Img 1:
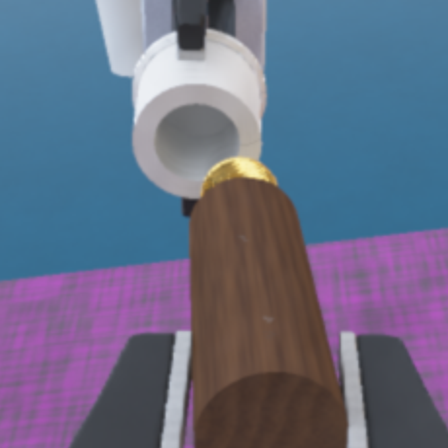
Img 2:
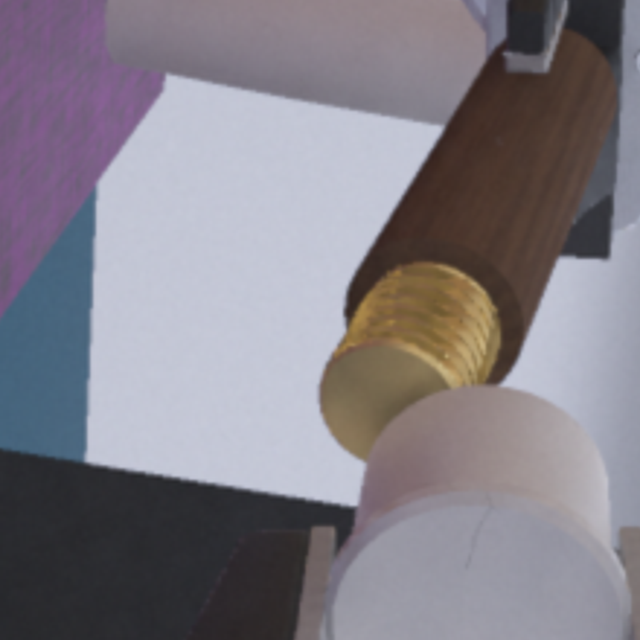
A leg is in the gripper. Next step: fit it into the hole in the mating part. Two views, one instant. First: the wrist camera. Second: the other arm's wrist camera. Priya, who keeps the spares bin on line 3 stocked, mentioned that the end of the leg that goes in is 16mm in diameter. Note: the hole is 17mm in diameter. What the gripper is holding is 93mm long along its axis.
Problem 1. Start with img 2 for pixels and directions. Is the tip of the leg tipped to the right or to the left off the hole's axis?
left
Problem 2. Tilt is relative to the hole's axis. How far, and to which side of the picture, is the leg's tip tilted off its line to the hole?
10° to the left
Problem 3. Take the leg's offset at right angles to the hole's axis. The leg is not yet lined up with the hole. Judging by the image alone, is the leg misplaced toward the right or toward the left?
Toward the left
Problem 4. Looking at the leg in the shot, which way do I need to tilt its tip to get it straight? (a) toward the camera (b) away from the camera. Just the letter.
a
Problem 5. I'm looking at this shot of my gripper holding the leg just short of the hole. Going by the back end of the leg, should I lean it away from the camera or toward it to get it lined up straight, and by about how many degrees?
Away from the camera, 3°
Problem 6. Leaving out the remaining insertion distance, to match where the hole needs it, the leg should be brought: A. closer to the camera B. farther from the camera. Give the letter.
B
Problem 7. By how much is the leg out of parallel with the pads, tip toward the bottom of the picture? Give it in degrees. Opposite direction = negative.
4
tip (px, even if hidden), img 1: (239, 193)
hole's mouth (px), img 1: (197, 143)
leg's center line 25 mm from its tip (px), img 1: (245, 240)
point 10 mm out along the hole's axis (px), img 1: (196, 167)
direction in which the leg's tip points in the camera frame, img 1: [-0.09, -0.45, 0.89]
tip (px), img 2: (389, 409)
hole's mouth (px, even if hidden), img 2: (485, 494)
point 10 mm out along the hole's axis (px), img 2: (487, 446)
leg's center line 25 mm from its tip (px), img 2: (444, 300)
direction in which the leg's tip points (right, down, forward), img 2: [-0.21, 0.55, -0.81]
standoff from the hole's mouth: 2.5 mm
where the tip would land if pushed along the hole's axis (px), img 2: (387, 421)
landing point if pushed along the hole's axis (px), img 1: (239, 186)
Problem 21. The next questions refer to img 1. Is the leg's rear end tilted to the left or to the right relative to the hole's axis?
right
